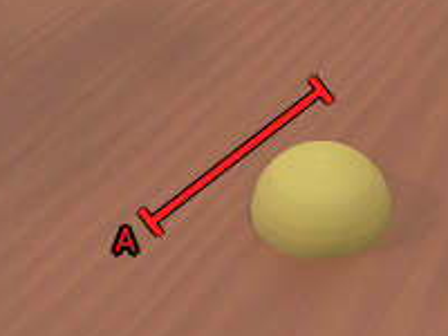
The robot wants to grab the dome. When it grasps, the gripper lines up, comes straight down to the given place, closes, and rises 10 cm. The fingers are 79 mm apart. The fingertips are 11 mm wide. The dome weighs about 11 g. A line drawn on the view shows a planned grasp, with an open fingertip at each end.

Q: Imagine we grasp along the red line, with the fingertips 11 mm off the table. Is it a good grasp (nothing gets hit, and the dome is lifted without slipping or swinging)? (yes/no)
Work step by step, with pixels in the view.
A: Open fingertips: (150, 222) and (321, 90)
Way in: clear.
Between the pads: nothing. They close 4 mm to the side of it.
Answer: no
